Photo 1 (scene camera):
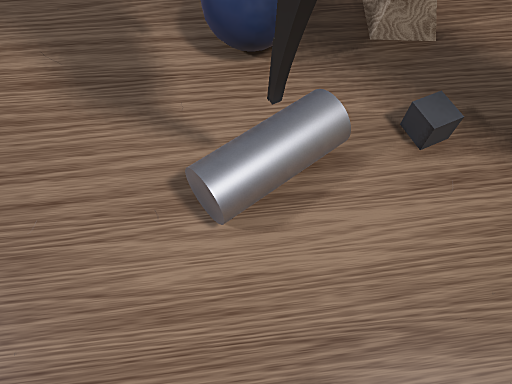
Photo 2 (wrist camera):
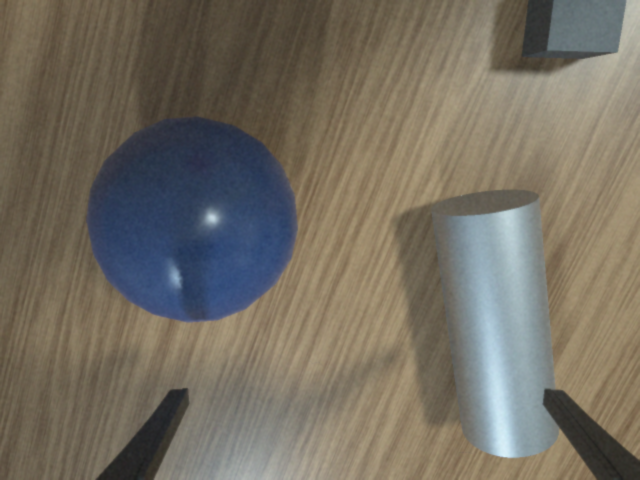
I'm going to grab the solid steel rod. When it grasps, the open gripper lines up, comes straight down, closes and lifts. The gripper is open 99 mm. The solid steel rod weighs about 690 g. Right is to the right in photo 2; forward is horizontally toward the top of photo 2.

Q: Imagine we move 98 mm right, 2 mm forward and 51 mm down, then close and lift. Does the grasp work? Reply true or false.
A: false
